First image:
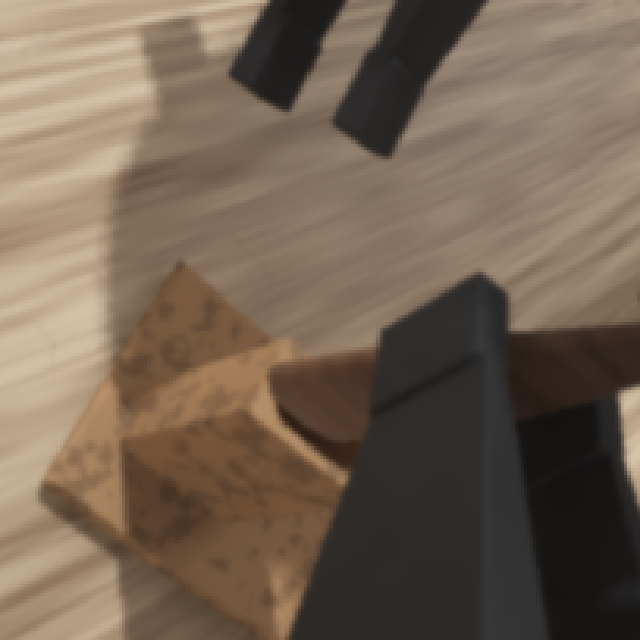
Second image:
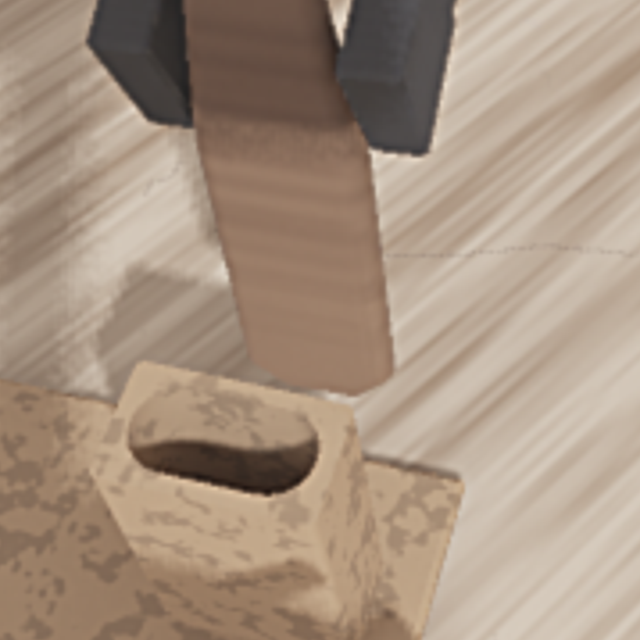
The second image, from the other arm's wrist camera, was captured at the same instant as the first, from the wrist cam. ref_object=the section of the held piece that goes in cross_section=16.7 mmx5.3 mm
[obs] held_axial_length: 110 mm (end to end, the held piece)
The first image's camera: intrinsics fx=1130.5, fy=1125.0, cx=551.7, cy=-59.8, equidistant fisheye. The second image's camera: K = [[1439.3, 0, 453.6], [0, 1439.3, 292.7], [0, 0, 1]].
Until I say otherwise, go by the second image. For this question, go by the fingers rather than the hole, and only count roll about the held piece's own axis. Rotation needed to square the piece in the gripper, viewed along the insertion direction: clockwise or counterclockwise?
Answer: Counterclockwise
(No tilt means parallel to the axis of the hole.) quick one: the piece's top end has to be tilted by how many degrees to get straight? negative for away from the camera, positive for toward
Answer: +5°
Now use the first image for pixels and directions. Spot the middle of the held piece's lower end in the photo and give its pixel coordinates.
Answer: x=293, y=404
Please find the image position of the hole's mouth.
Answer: x=328, y=422
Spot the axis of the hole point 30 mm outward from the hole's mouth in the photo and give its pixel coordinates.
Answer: x=458, y=390
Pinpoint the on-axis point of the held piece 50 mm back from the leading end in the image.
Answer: x=538, y=370
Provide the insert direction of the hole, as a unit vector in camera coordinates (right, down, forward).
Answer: [-0.75, 0.44, 0.50]
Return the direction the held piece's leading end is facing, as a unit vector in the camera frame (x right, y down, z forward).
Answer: [-0.73, 0.37, 0.57]
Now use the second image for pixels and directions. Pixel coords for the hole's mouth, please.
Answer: x=222, y=440
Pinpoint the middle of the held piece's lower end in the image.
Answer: x=324, y=379
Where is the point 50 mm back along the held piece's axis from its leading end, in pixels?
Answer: x=259, y=23
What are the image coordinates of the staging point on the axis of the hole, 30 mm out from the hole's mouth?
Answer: x=168, y=291
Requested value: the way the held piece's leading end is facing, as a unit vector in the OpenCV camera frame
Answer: [0.04, 0.64, 0.76]
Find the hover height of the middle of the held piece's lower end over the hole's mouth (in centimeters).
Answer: 0.79 cm
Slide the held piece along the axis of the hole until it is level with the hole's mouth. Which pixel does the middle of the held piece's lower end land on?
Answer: x=332, y=414
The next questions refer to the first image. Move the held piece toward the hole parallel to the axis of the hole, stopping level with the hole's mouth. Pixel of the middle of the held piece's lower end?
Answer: x=263, y=411
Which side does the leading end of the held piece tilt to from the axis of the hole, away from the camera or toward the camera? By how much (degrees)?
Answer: away, 3°
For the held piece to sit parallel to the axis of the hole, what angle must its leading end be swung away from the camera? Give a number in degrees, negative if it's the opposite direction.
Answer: -3
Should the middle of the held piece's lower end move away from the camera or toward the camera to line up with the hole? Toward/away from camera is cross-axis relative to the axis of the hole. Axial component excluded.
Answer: away
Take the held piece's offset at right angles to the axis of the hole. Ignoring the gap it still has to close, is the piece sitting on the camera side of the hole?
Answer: Yes
